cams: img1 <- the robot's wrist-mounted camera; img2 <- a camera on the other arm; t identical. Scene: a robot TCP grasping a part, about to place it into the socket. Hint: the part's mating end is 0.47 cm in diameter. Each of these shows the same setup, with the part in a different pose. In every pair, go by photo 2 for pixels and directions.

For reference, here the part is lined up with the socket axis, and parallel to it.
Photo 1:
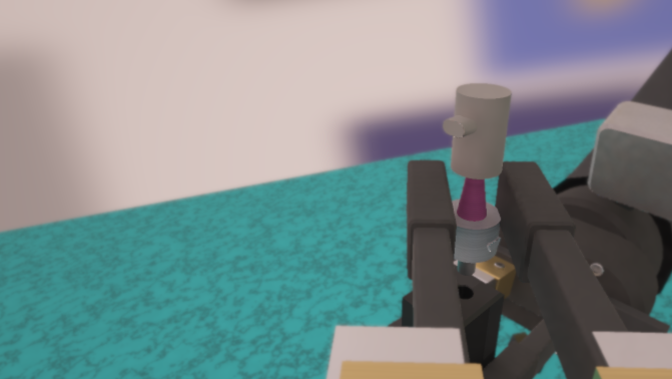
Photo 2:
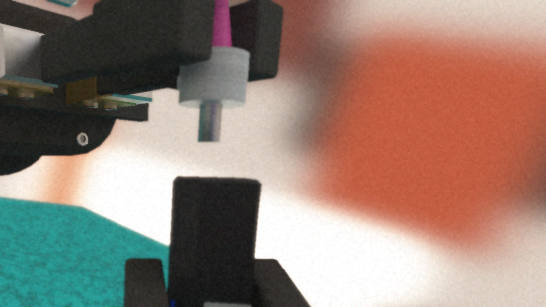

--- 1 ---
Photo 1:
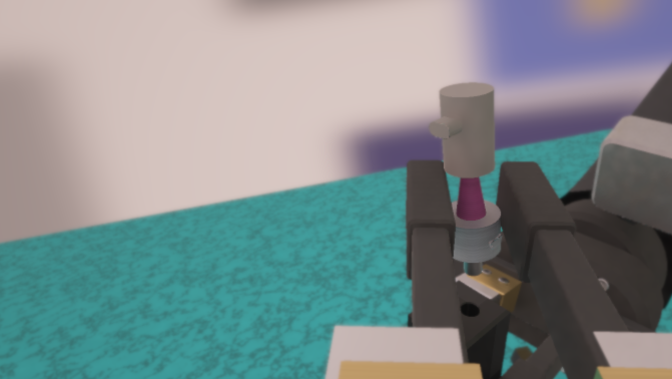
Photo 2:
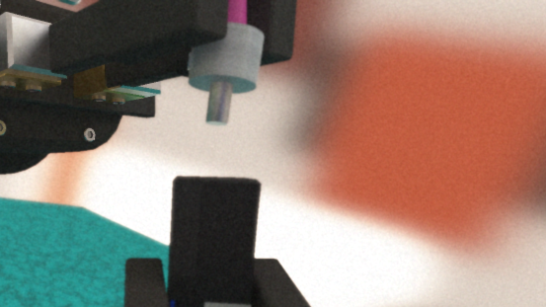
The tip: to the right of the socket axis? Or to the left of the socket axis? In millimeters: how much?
1 mm right
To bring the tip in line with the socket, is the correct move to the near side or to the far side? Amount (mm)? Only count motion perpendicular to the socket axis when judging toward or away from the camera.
1 mm to the far side
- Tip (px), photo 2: (216, 123)
